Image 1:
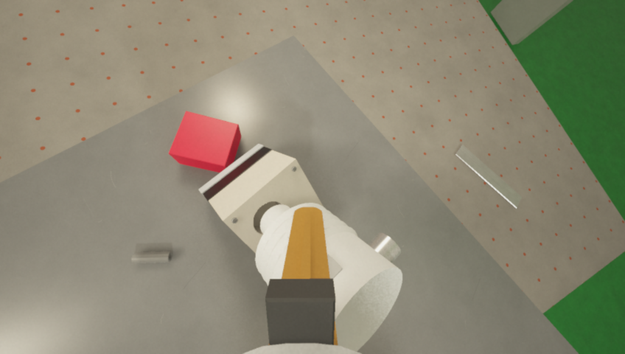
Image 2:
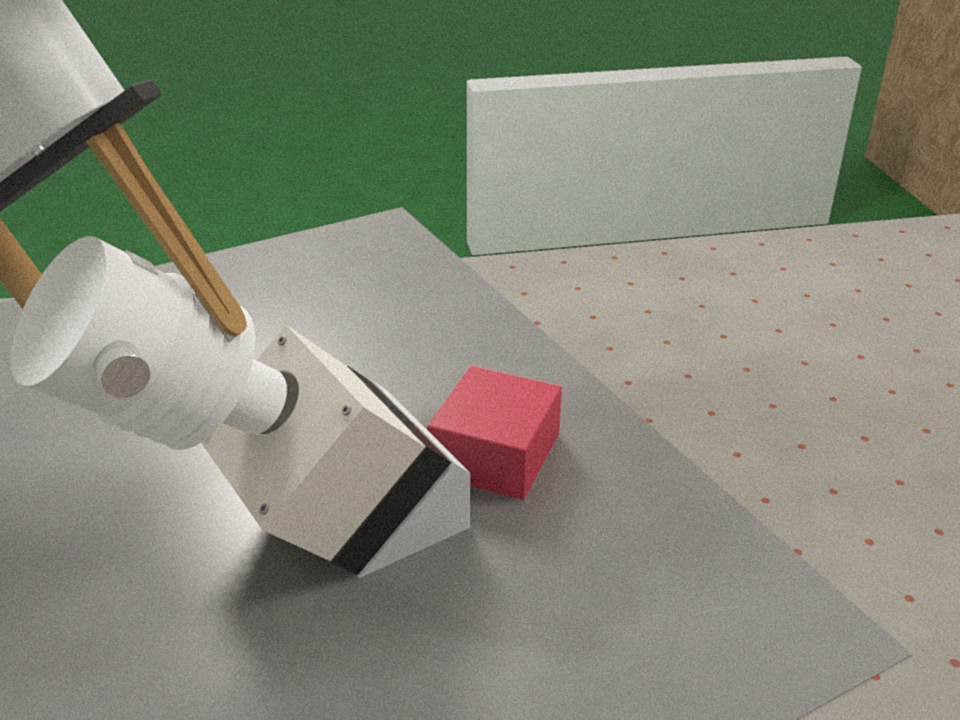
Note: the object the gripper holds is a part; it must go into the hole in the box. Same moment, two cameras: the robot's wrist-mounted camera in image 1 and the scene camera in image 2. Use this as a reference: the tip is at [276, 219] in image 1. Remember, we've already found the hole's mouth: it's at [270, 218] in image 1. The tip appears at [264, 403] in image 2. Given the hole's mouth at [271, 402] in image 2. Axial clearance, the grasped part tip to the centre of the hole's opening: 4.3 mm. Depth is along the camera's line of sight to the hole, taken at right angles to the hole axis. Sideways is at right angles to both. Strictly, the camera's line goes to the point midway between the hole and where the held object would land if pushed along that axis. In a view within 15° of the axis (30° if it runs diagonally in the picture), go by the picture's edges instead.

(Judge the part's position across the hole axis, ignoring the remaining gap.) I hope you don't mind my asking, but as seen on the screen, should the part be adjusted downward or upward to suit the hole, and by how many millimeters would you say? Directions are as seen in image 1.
Downward, 2.0 mm
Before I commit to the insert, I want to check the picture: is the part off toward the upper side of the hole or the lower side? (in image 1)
It's off toward the upper side in the picture.
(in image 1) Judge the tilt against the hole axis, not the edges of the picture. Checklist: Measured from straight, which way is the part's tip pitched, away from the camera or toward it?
The tip is pitched 6° toward the camera.
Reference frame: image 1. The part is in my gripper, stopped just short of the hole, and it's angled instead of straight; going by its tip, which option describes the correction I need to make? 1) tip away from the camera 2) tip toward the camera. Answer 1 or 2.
1
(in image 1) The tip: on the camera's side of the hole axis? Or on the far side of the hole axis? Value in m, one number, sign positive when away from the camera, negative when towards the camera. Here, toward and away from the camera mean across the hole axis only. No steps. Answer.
0.0015
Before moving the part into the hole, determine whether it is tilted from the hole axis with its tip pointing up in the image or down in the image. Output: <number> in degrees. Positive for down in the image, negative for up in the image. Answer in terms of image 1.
-4
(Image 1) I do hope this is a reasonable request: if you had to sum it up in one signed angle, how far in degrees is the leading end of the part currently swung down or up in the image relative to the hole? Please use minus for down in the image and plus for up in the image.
+4°
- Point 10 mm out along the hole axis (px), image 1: [276, 224]
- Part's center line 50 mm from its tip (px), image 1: [316, 262]
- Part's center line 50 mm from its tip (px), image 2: [156, 354]
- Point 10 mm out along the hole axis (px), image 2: [254, 391]
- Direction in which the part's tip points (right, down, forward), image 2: [0.63, 0.38, 0.68]
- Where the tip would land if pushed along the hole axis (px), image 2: [272, 407]
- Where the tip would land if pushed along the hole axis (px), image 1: [273, 217]
